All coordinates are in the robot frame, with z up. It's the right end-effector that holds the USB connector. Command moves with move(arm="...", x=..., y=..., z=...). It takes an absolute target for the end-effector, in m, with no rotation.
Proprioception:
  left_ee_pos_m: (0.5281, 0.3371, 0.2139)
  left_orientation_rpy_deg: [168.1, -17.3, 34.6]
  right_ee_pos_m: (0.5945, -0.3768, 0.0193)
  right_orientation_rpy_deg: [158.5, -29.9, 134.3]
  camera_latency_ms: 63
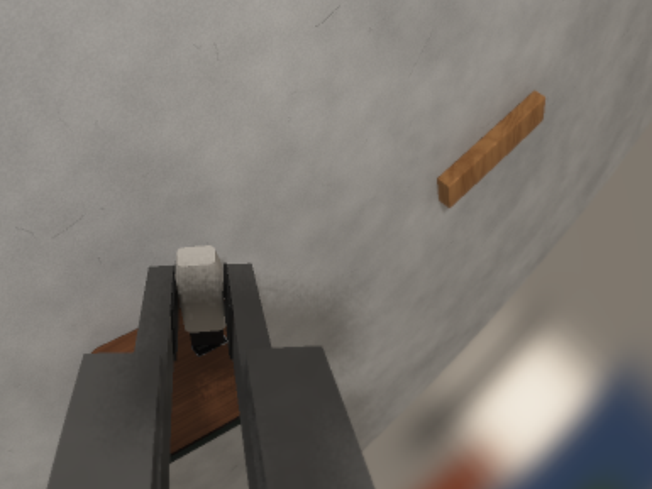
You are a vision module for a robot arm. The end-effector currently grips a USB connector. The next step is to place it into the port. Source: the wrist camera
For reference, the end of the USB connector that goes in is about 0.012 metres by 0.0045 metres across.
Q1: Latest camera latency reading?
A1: 63 ms
